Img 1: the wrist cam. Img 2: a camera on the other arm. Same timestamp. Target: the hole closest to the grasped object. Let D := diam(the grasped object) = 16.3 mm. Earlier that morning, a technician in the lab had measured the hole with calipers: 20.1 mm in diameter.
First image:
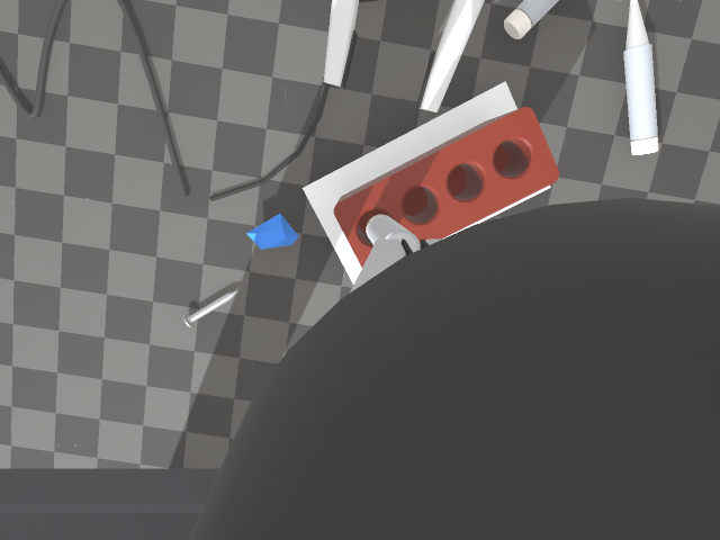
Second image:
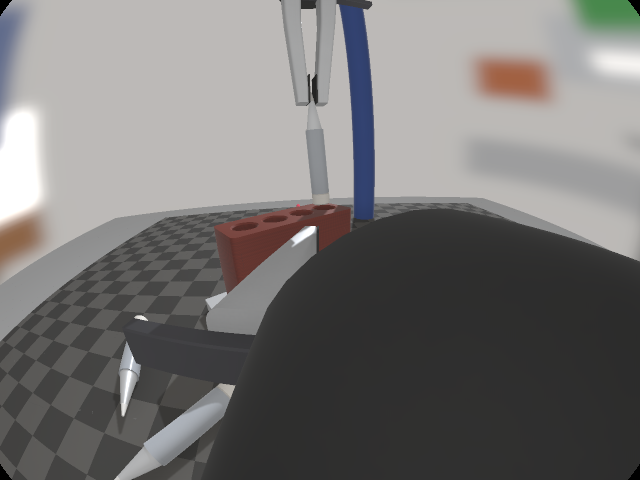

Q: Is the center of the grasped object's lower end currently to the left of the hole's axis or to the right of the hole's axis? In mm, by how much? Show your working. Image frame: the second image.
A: Leading end at (321, 203), hole at (324, 207)
Gap along the axis ≈ 4.0 mm
Pushed straight in, it lands at (321, 207)
Its miss has a component of 2.7 px left
Scale that way ≈ 1.05 px/mm
Offset = 2.7 / 1.05 = 2.6 mm
Answer: 2.6 mm left
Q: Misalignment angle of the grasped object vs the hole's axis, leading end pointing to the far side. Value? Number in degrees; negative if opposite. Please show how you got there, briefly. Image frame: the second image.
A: If it were straight, the grasped object would be seen about 79° from end-on
It's seen about 77° from end-on
Its back end leans 79 - 77 = 2° to the near side, so its leading end points to the far side
Answer: 2
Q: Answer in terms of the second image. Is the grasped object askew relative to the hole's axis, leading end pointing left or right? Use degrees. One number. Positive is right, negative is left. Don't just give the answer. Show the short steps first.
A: Leading end at (321, 203)
50 mm back along its center line: (316, 150)
If it were straight, that would be at (320, 150)
The difference has a component of 3.6 px left
At about 1.1 px/mm, that's 3.6 / 1.1 = 3.3 mm
Its back end leans asin(3.3 / 50) = 4° that way, so its leading end points right
Answer: 4
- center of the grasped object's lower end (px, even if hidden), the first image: (380, 229)
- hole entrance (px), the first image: (375, 227)
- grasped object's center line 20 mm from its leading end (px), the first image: (385, 233)
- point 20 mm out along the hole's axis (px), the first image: (377, 232)
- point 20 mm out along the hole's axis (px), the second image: (323, 186)
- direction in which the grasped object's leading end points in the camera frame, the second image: [0.09, 0.93, 0.36]
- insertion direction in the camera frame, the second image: [0.03, 0.94, 0.34]
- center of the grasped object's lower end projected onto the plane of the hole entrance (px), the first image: (380, 228)
